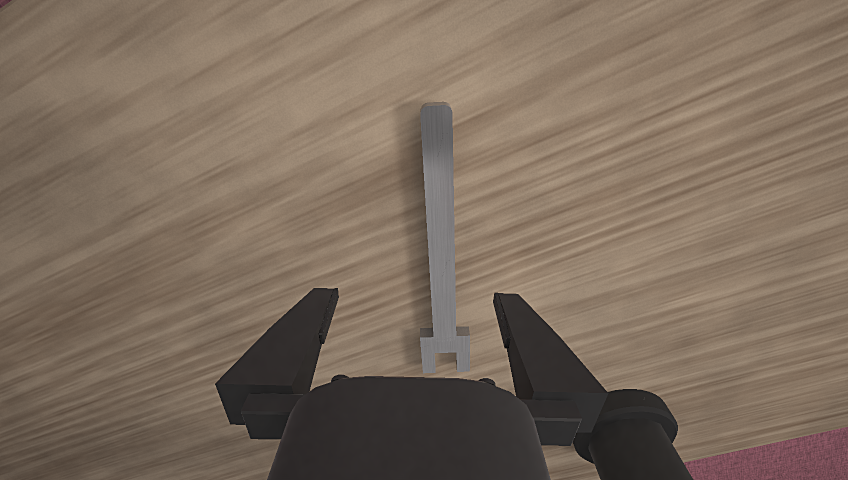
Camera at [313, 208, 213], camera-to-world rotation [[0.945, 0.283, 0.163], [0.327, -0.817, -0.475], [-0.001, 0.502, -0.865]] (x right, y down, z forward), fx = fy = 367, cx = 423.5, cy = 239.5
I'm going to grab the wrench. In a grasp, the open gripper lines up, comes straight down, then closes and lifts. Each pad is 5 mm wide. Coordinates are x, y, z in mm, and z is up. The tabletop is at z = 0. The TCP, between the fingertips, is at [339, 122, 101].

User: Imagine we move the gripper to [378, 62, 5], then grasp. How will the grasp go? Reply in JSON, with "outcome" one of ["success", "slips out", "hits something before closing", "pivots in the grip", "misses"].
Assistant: {"outcome": "success"}

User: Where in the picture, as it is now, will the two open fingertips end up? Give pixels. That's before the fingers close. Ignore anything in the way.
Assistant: [401, 285] and [485, 287]

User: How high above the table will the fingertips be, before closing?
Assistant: 5 mm
